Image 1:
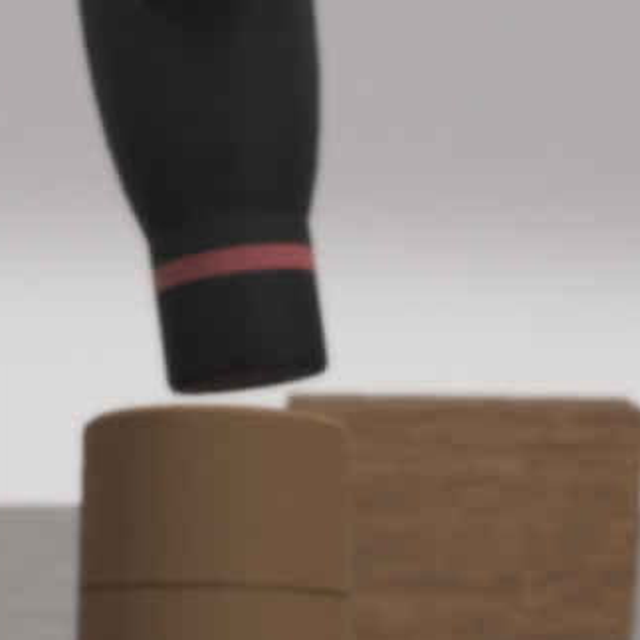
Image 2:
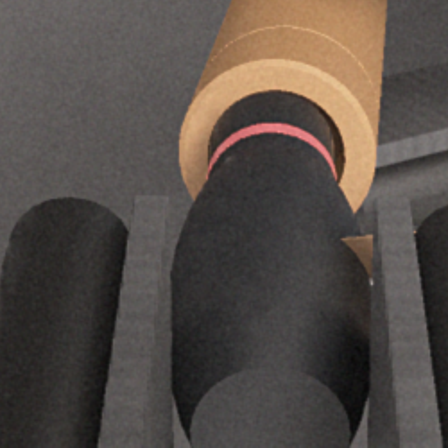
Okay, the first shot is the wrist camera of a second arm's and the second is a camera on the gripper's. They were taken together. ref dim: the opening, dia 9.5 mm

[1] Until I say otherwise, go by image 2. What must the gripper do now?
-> Tilt the gripped component's tail end 6° left and 8° to the near side, pivoting on its tip. Move the gripped component 1.5 mm to the far side. Then push it straight in.
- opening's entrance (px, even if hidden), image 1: [217, 425]
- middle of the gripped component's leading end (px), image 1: [249, 381]
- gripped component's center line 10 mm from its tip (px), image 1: [221, 186]
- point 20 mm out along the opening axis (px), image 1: [226, 38]
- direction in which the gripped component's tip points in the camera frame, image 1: [0.14, 0.99, -0.03]
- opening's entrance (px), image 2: [276, 155]
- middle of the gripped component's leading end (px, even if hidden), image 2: [271, 145]
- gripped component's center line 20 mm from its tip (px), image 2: [270, 310]
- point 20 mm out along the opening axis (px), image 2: [249, 271]
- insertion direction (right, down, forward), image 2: [0.09, -0.22, 0.97]
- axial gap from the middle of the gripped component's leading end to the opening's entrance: 2.2 mm
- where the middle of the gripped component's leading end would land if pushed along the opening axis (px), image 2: [274, 134]
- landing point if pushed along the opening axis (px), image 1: [248, 426]
